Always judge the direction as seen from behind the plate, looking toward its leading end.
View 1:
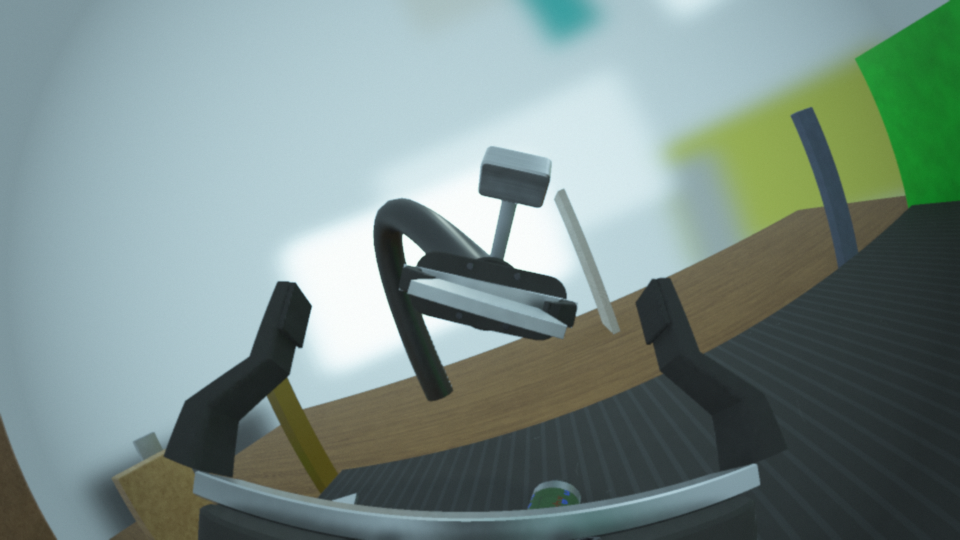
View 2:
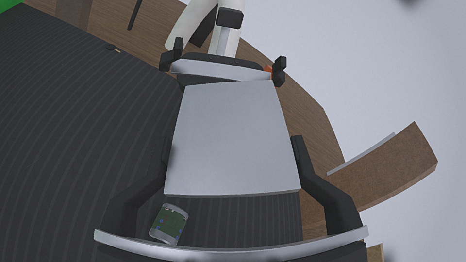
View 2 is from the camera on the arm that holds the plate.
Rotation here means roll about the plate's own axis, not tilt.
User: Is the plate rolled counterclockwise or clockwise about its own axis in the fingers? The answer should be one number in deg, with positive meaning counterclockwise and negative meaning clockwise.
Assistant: 4

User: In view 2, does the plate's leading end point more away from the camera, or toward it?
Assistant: Away

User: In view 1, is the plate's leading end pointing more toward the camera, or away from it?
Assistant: Toward
